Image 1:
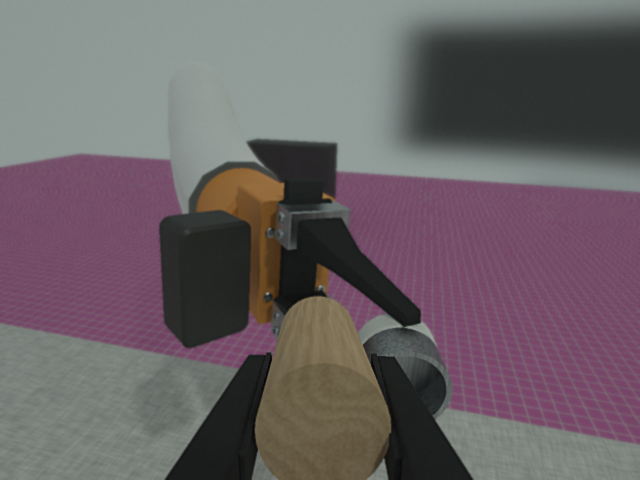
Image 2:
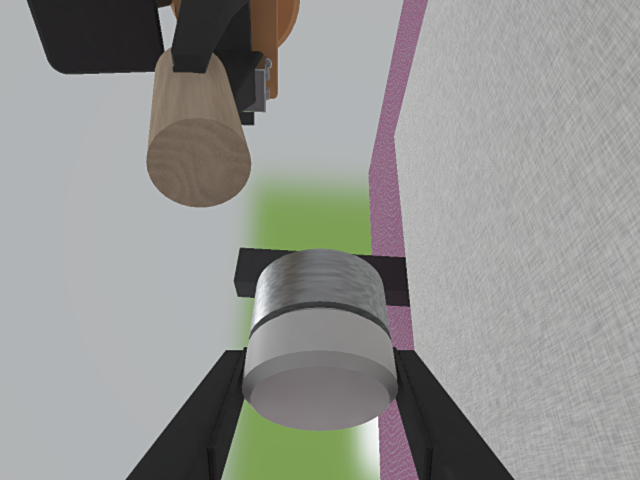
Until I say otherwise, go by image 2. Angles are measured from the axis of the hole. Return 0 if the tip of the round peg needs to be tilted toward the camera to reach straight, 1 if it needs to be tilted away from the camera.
1

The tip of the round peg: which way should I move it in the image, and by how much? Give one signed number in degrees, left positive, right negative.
15°

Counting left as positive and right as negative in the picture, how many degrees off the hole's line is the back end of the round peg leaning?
15°

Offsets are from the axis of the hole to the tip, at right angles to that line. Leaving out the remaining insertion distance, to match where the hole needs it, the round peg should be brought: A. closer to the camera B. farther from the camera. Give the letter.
B

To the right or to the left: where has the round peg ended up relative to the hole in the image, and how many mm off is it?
To the left, 27.1 mm
